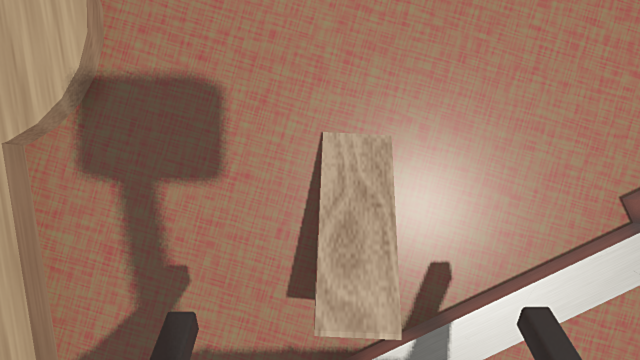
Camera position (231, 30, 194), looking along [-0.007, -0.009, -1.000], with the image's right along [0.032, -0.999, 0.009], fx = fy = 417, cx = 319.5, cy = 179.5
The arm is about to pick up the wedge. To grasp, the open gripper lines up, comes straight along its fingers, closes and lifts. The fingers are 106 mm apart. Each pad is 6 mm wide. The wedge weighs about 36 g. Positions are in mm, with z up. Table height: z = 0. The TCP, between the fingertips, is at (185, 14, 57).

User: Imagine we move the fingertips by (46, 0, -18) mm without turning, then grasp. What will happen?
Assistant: The fingers miss it, and close on air.
